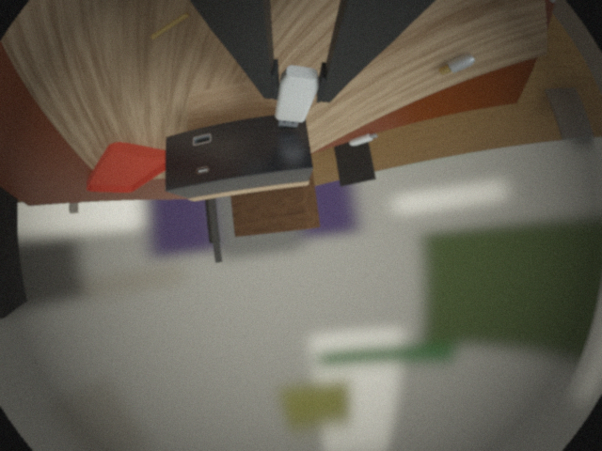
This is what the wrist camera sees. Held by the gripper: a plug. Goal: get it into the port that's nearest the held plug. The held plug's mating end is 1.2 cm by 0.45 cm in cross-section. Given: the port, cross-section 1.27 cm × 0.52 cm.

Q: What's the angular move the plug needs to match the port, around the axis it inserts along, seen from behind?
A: 10 degrees counterclockwise

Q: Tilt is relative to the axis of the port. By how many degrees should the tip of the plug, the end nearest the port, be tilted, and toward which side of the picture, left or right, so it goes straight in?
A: 6° to the right

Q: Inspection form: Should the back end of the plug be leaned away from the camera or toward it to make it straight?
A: The back end should be leaned 2° away from the camera.

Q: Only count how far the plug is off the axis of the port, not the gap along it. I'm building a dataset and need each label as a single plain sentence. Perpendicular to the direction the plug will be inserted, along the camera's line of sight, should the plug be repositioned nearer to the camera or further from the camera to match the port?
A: It should be repositioned further from the camera.

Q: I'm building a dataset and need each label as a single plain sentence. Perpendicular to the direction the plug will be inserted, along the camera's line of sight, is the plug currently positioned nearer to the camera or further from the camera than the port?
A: It is positioned nearer to the camera.
